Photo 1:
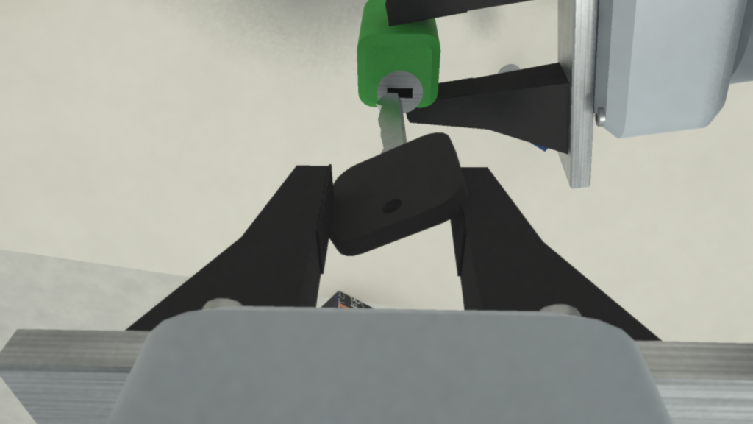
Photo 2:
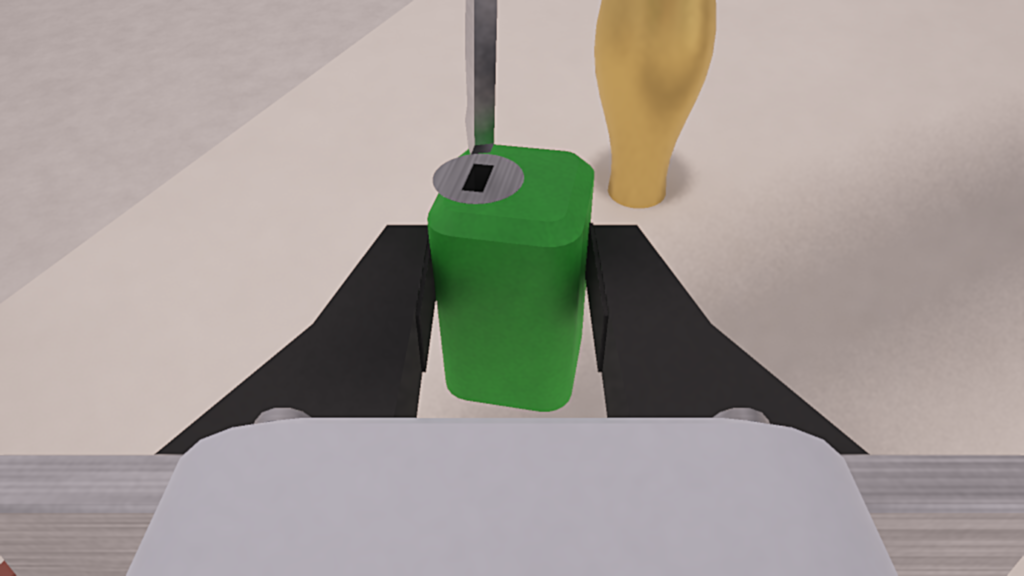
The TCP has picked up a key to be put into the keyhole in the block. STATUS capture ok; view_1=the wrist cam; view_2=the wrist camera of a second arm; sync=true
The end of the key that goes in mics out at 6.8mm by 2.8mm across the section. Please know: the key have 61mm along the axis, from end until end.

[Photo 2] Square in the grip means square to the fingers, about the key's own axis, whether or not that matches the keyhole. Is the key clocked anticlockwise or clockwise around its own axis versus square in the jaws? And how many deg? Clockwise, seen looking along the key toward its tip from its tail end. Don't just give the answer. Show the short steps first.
Across its tip, its midline runs from x=469, y=150 to x=488, y=148
Square in the fingers, that would run from x=469, y=148 to x=488, y=150
So it's rolled about 25° anticlockwise
Answer: Anticlockwise, 25°
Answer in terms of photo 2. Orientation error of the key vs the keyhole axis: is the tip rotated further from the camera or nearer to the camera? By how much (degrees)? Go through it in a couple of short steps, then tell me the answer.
If it were straight, the key would be seen about 60° from end-on
It's seen about 57° from end-on
Its tail end leans 60 - 57 = 3° nearer to the camera, so its tip points further from the camera
Answer: Further, 3°
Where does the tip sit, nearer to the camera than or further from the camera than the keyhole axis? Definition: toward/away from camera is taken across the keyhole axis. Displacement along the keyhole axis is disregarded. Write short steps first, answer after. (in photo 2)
Photo 2: tip at x=479, y=149, keyhole at x=478, y=177
Photo 1: tip at x=388, y=98, keyhole at x=399, y=92
Let g be the gap along the axis, d the offset away from photo 2's camera, and s the offset to the right in photo 2
s ≈ 0.3 mm
In photo 2 it looks 3.9 mm out along the axis: 0.84 g + 0.54 d = 3.9
In photo 1 it looks -3.3 mm across the axis (right is positive): -0.97 d - 0.23 s = -3.3
Solving: g = 2.5 mm, d = 3.3 mm
Answer: Further
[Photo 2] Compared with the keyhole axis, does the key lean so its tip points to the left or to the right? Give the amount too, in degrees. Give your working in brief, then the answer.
Tip at x=479, y=149
20 mm back along its center line: x=479, y=7
If it were straight, that would be at x=471, y=4
The difference has a component of 7.6 px to the right
At about 8.28 px/mm, that's 7.6 / 8.28 = 0.9 mm
Its tail end leans asin(0.9 / 20) = 3° that way, so its tip points to the left
Answer: Left, 3°
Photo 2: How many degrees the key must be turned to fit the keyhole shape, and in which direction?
25° clockwise
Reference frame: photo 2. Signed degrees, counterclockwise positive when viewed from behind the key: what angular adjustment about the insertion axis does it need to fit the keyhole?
-25
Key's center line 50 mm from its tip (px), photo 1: x=395, y=198
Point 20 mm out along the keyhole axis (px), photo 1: x=400, y=128
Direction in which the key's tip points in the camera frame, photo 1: [-0.01, -0.57, 0.82]
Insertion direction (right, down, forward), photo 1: [0.03, -0.62, 0.79]
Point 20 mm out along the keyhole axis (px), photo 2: x=470, y=35
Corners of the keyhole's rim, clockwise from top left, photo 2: x=473, y=163, x=494, y=165, x=483, y=193, x=461, y=190
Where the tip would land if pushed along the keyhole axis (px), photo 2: x=479, y=165
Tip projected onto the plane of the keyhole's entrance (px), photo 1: x=388, y=94
